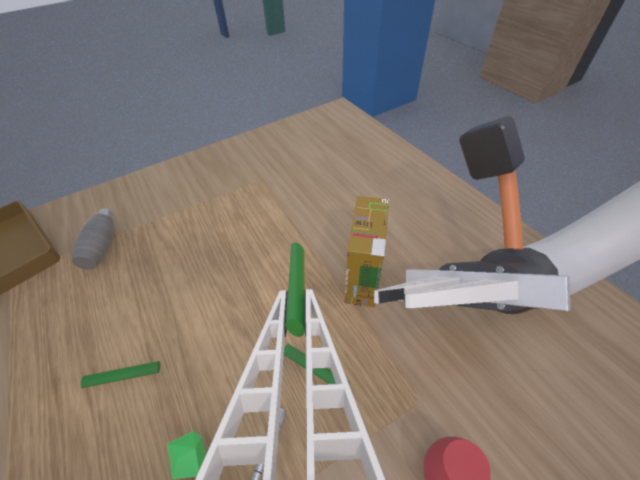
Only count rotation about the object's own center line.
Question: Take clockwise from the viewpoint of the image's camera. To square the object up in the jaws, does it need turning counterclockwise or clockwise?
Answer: Clockwise
